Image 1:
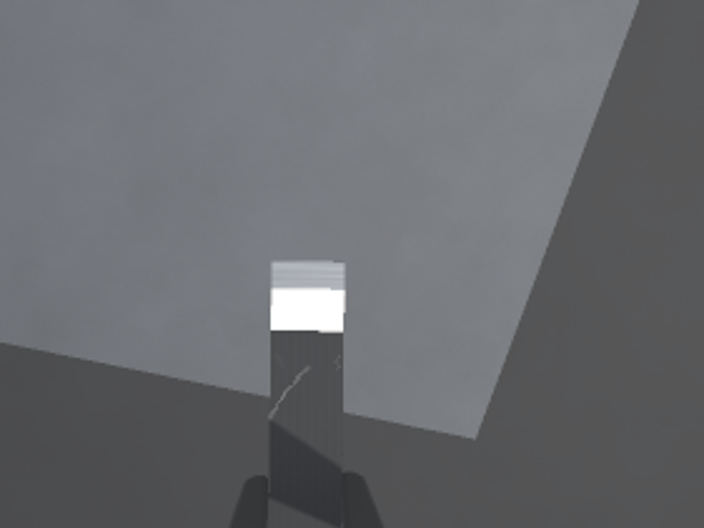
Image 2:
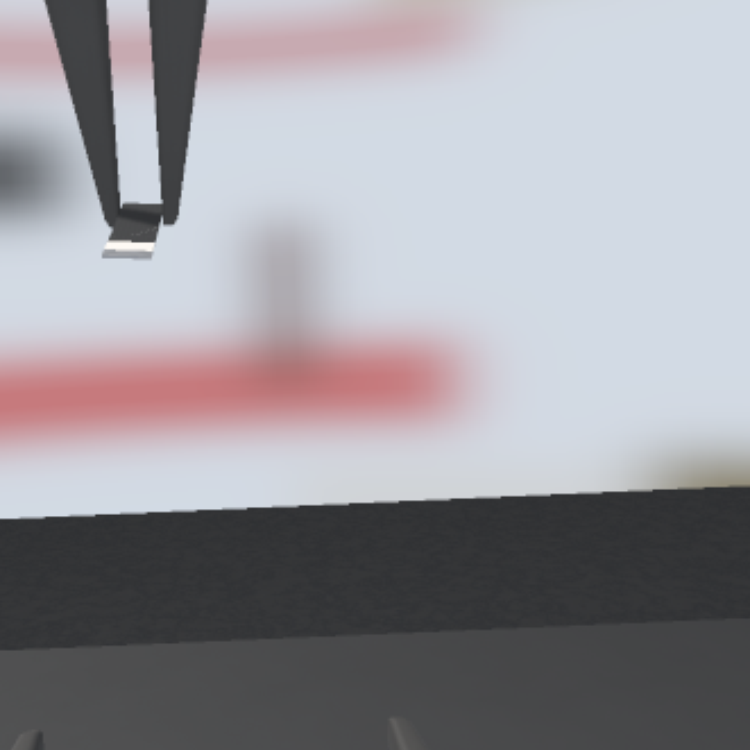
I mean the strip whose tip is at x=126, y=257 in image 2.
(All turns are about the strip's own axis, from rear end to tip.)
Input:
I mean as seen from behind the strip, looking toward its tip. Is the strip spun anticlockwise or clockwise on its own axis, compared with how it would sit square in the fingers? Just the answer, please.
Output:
anticlockwise

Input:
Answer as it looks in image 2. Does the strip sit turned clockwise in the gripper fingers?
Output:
yes

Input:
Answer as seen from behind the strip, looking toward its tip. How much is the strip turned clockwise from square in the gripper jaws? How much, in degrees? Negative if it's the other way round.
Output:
-5

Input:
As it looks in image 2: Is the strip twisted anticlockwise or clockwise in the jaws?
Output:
clockwise
